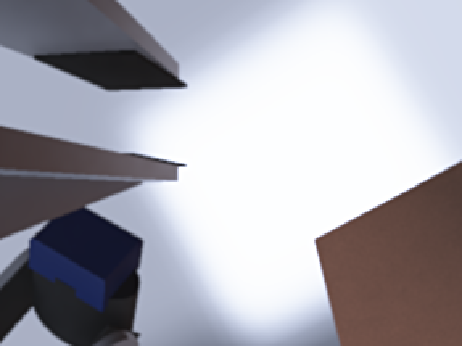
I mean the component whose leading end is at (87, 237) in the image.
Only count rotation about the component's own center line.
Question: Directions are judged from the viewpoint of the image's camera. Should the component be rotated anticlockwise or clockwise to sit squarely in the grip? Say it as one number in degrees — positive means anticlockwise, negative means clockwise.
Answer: -20
